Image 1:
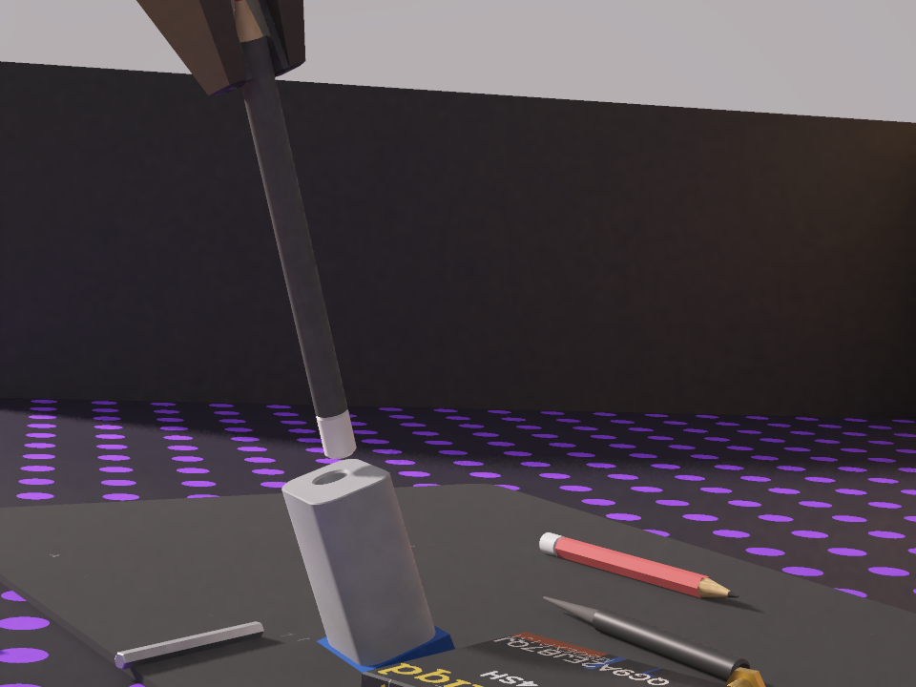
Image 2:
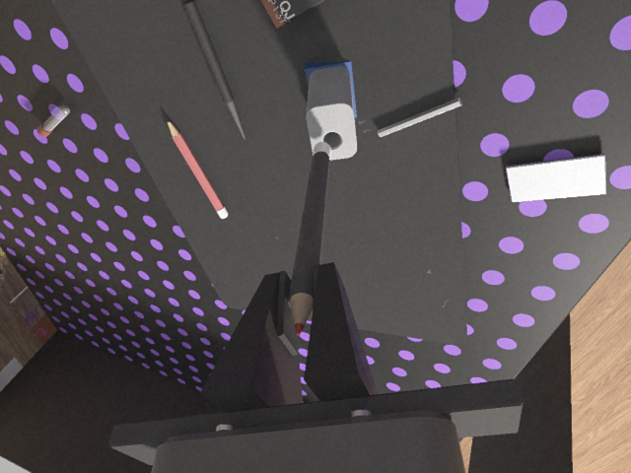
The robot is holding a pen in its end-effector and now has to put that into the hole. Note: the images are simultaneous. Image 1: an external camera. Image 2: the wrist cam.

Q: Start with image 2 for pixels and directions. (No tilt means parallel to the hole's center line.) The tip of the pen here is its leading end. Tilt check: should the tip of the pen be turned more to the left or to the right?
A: left
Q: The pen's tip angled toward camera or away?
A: away
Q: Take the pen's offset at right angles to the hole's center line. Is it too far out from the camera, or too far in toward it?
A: Too far out from the camera, 2.4 mm.
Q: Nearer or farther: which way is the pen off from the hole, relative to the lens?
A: Farther
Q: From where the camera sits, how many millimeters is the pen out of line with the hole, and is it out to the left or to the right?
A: 5.2 mm, to the left
